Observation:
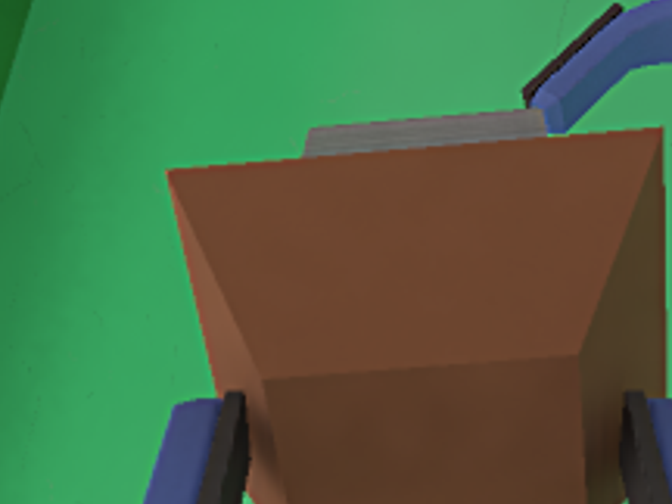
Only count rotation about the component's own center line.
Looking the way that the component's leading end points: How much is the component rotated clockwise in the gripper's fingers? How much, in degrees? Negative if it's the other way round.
-5.6

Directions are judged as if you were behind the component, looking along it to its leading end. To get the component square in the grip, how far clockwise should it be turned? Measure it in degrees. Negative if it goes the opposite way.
5.6

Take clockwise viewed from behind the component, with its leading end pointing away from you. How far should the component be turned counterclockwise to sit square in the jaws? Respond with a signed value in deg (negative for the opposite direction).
-5.6
